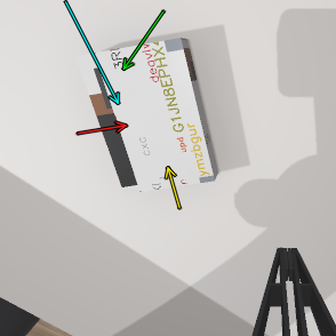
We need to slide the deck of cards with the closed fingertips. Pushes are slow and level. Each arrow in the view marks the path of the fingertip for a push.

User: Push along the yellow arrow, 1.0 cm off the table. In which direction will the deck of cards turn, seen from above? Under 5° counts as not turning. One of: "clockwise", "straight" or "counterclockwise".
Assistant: straight
